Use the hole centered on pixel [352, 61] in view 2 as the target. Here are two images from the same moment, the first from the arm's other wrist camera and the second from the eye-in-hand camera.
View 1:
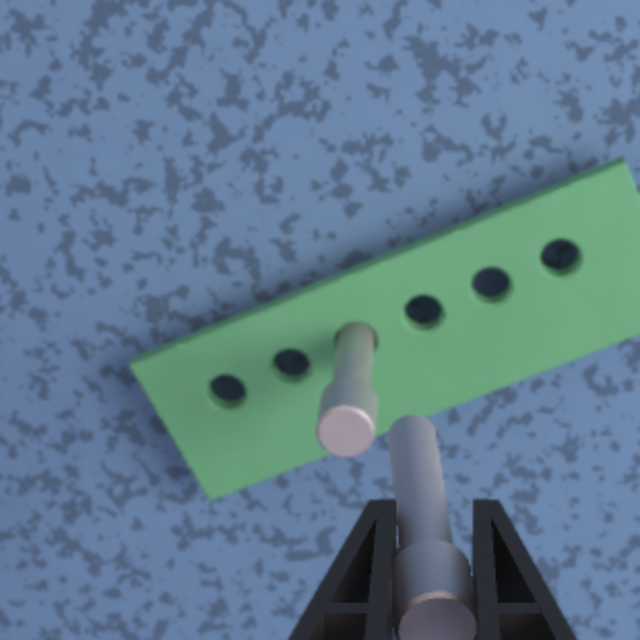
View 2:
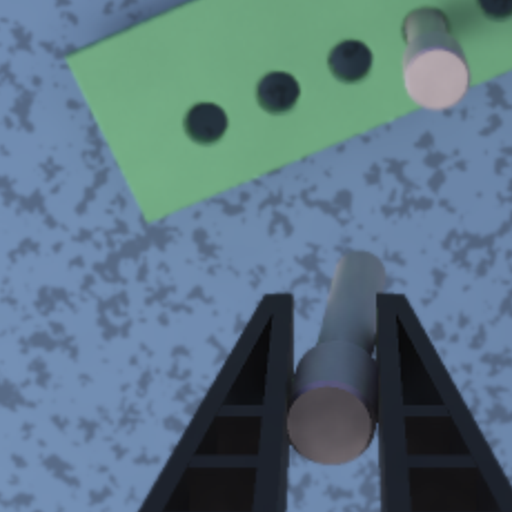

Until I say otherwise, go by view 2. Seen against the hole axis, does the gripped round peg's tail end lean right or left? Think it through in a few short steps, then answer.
Tip at (360, 273)
30 mm back along its center line: (341, 364)
If it were straight, that would be at (363, 365)
The difference has a component of 21.7 px left
At about 8.81 px/mm, that's 21.7 / 8.81 = 2.5 mm
Its tail end leans asin(2.5 / 30) = 5° that way, so its tip points right
So: Left
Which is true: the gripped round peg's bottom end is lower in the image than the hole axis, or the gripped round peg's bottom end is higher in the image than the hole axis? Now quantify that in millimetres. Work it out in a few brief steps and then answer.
Tip at (360, 273), hole at (352, 61)
Gap along the axis ≈ 69.7 mm
Pushed straight in, it lands at (356, 132)
Its miss has a component of 71.9 px toward the bottom of the picture
Scale that way ≈ 5.67 px/mm
Offset = 71.9 / 5.67 = 12.7 mm
So: Lower, 12.7 mm
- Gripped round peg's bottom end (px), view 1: (411, 434)
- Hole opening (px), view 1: (422, 314)
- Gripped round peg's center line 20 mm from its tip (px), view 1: (421, 509)
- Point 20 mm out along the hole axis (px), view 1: (421, 361)
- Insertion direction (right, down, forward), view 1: [0.00, -0.45, 0.89]
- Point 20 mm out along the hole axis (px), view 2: (352, 89)
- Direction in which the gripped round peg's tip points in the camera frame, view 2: [0.08, -0.29, 0.95]
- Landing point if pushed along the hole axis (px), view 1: (418, 250)
